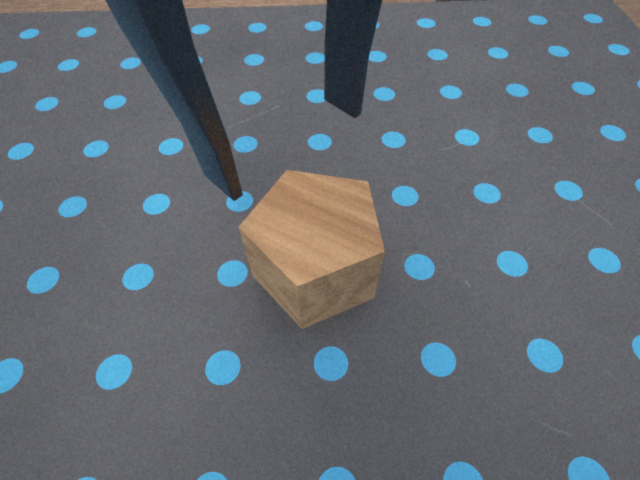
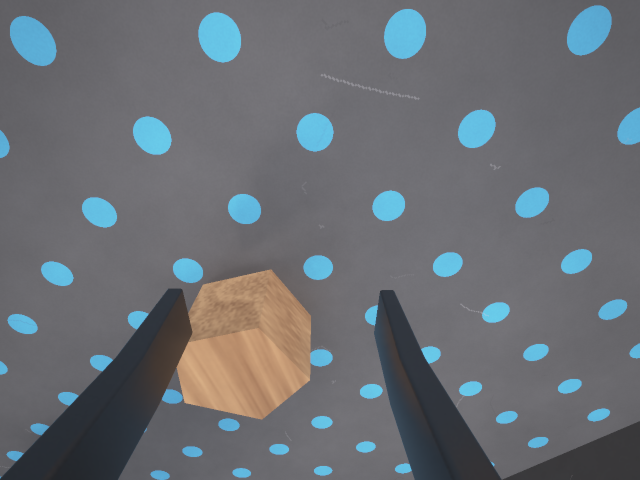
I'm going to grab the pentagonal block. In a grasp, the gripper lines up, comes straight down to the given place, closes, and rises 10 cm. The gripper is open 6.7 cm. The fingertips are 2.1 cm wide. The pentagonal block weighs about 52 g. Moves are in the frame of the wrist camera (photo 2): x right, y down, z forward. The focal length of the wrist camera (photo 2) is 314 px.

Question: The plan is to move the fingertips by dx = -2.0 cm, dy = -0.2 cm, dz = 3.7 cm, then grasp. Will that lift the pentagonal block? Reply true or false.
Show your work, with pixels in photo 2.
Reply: Open fingertips: (178, 289) and (320, 290)
Their height above the table: 0.8 cm
Way in: clear.
The fingers overlap it by 3.1 cm from their tips.
Width at the pads: 4.3 cm
Once gripped, the pads press on it about 20° from head-on.
Weight: about 52 g
Center of mass: (246, 342), 2.1 cm horizontally from the middle of where it's gripped
The pads can hold that.
Answer: true
